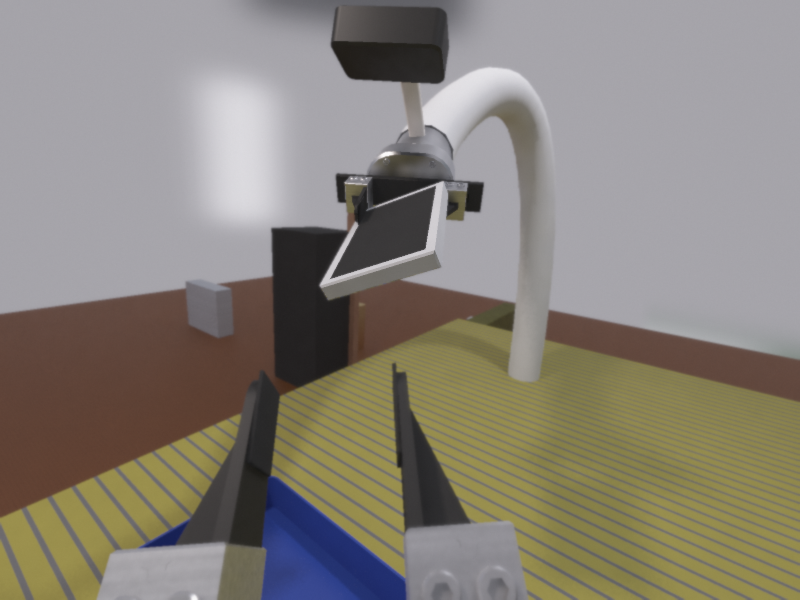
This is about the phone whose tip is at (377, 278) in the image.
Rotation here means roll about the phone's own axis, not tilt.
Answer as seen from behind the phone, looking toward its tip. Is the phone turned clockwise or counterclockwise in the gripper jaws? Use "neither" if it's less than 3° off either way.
clockwise

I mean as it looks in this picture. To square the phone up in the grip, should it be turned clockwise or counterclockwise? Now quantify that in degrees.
24° clockwise

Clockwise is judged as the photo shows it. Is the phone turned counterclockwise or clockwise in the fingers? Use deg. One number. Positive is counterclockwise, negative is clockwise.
24
